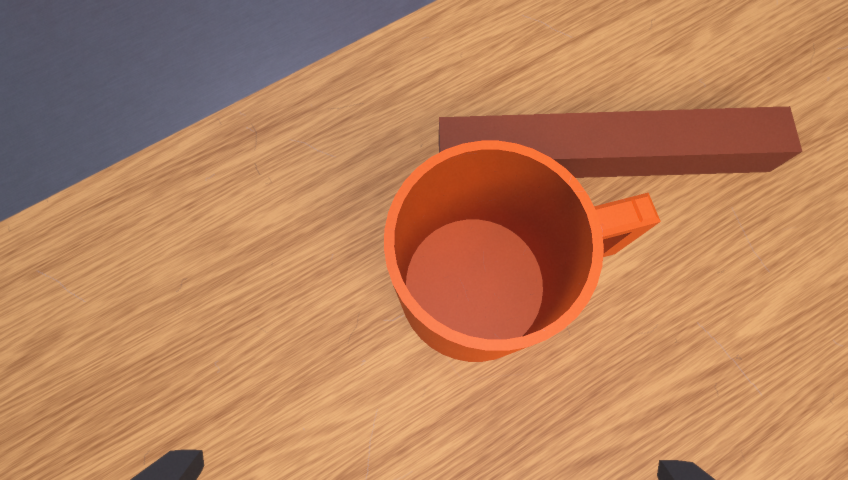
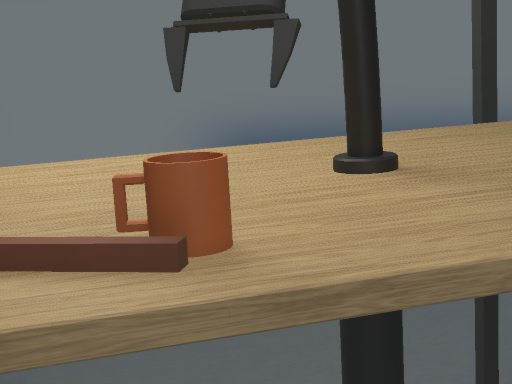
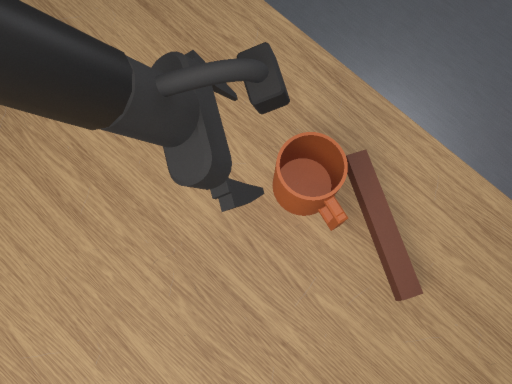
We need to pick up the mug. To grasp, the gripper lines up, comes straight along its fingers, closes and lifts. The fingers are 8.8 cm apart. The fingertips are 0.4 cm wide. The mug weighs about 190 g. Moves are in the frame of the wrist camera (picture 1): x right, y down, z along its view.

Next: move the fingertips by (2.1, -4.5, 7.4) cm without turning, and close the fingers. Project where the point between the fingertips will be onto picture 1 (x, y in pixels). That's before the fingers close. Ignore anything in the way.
(488, 233)

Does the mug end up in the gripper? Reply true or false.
true

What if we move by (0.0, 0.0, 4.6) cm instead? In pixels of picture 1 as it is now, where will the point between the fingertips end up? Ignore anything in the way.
(427, 389)

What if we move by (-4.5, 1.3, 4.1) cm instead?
(264, 441)

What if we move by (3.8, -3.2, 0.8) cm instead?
(608, 290)

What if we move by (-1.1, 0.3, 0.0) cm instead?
(371, 479)

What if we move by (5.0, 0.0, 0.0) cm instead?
(686, 462)

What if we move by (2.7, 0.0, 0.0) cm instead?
(570, 462)

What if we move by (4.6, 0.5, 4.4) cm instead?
(589, 409)

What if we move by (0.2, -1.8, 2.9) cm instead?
(433, 338)
